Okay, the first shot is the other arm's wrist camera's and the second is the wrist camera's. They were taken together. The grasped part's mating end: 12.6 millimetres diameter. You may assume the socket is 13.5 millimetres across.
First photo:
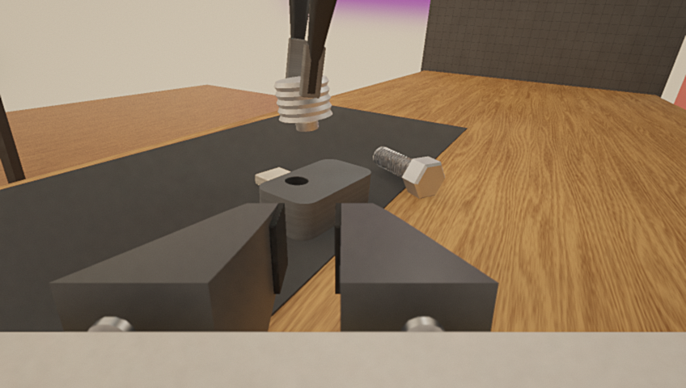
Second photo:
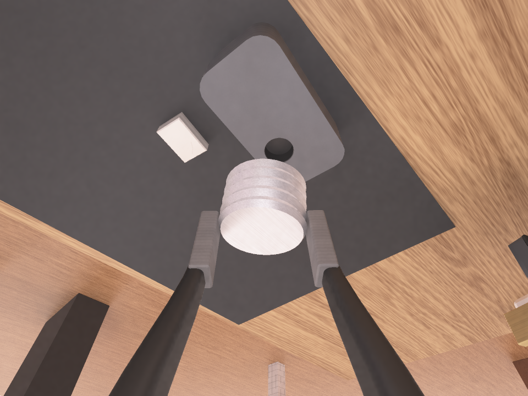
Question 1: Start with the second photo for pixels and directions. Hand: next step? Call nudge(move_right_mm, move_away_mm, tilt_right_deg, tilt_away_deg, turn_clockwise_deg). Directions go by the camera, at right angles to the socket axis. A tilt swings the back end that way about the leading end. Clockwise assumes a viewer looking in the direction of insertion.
nudge(5.3, 7.4, 3, -8, 0)

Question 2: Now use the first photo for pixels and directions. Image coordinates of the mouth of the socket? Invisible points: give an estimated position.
[296, 180]

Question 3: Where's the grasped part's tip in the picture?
[307, 128]

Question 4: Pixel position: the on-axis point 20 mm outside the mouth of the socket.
[297, 147]

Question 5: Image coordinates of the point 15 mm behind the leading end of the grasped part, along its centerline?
[304, 102]

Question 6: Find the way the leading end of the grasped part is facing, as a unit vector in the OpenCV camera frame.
[0.10, 0.91, 0.40]

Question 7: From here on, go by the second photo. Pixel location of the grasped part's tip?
[267, 174]

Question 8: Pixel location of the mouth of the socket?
[279, 150]

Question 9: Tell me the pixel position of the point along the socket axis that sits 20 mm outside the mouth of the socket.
[280, 176]

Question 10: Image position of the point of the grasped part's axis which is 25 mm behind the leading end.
[262, 227]

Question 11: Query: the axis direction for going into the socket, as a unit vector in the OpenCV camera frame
[0.03, -0.65, 0.76]

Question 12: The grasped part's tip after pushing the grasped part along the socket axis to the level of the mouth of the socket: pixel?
[267, 137]

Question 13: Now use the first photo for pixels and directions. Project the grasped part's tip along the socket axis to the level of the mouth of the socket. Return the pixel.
[306, 176]
